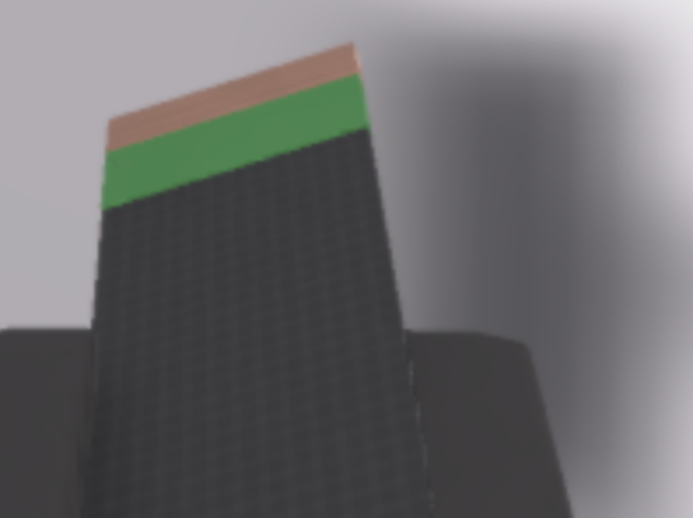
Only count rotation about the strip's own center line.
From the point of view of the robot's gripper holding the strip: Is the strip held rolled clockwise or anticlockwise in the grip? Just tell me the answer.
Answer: anticlockwise
